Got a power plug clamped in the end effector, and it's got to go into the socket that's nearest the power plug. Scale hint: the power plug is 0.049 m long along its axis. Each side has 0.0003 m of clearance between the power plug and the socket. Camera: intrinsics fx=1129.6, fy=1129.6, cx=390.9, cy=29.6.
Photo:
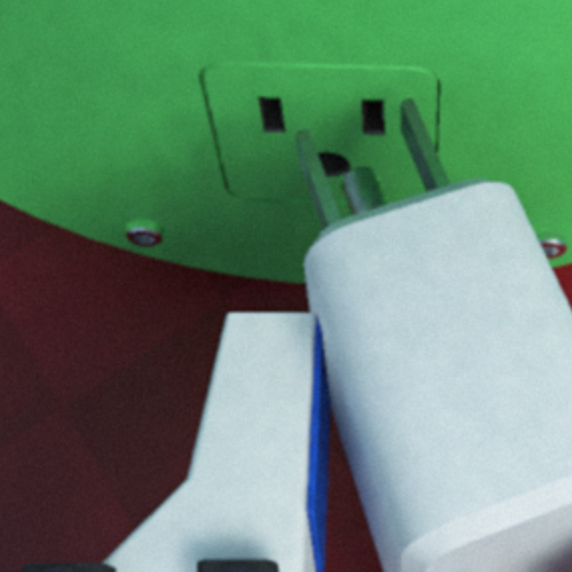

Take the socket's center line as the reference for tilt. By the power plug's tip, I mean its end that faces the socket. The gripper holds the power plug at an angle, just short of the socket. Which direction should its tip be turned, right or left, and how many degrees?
Right, 22 degrees
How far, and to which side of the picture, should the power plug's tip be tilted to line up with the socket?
22° to the right
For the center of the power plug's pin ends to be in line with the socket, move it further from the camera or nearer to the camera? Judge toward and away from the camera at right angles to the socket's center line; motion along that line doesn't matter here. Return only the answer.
Further
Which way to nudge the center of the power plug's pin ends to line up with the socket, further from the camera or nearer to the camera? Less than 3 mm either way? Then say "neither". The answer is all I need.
Further
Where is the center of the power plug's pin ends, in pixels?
x=355, y=150
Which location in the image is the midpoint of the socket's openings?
x=325, y=139
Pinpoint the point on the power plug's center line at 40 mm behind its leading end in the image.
x=481, y=472
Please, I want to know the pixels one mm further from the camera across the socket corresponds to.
4.4
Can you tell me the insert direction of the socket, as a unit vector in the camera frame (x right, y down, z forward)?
[0.04, -0.77, 0.64]
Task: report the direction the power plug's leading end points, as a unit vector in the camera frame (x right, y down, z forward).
[-0.33, -0.75, 0.57]
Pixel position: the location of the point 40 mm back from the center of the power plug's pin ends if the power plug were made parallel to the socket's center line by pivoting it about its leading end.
x=331, y=490
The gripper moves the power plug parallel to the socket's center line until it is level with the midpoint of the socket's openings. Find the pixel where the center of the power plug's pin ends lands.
x=358, y=110
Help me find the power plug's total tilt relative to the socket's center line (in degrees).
22°
